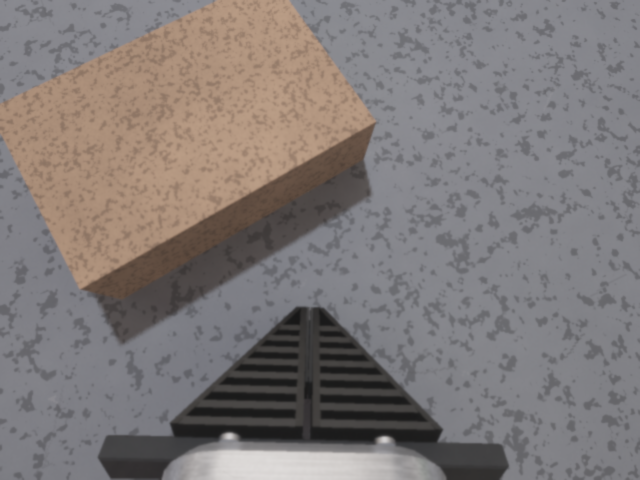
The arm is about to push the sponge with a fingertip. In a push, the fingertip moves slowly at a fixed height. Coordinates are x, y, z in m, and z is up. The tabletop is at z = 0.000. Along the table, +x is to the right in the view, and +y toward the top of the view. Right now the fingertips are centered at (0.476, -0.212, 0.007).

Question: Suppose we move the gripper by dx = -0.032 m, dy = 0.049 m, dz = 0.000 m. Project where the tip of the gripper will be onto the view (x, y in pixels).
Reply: (221, 177)

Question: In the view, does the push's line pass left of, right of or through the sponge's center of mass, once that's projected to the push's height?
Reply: Through it

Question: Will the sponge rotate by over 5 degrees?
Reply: No.
